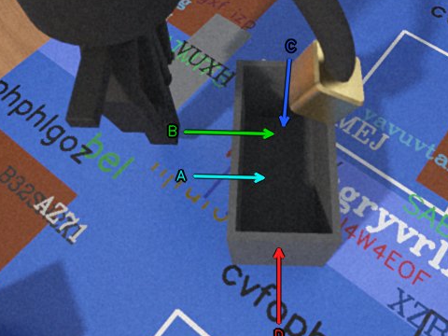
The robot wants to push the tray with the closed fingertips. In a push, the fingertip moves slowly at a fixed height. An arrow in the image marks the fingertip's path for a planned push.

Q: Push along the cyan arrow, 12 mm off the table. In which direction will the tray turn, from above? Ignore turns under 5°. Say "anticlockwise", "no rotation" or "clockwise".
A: no rotation
